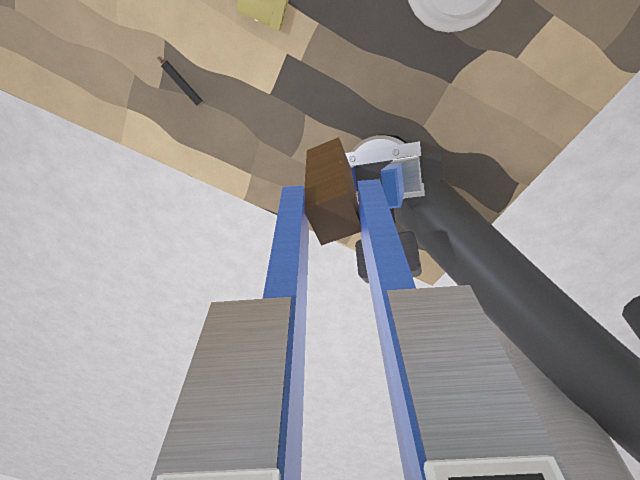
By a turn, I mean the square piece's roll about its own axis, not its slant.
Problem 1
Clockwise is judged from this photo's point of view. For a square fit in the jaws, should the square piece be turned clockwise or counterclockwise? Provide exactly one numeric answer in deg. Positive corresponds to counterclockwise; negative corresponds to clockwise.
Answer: -18
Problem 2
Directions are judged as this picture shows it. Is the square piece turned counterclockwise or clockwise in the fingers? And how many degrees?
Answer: 18° counterclockwise
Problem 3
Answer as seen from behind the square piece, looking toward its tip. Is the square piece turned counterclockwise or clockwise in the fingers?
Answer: counterclockwise
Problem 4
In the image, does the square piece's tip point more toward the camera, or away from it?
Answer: away
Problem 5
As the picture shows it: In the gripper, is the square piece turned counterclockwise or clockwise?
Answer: counterclockwise
